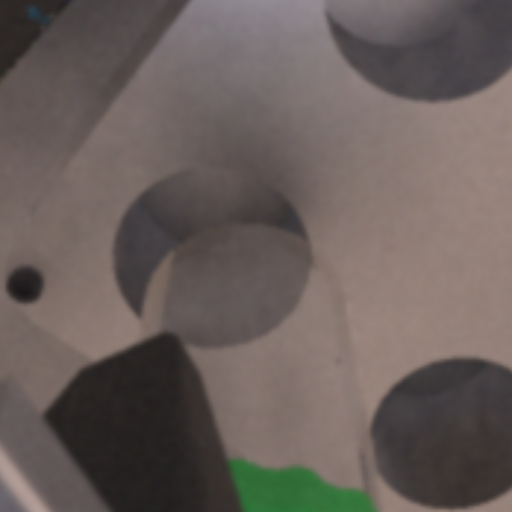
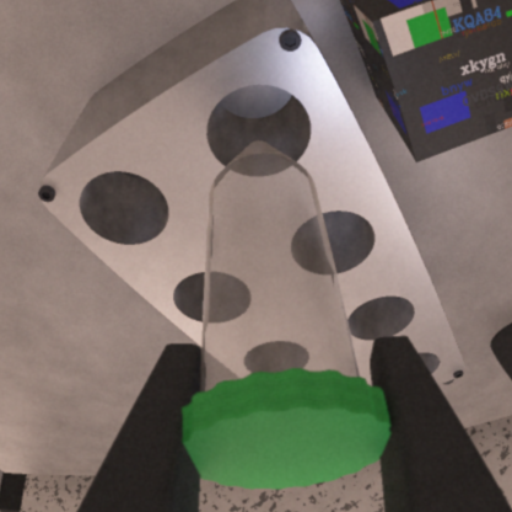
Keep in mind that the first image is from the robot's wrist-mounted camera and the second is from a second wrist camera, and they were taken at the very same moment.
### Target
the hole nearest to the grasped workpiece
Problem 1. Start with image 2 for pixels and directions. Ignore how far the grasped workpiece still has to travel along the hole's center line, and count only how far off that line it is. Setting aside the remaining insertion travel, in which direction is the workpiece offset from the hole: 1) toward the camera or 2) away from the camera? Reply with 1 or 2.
2
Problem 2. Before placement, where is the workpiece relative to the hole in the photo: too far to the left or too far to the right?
It's too far to the left.
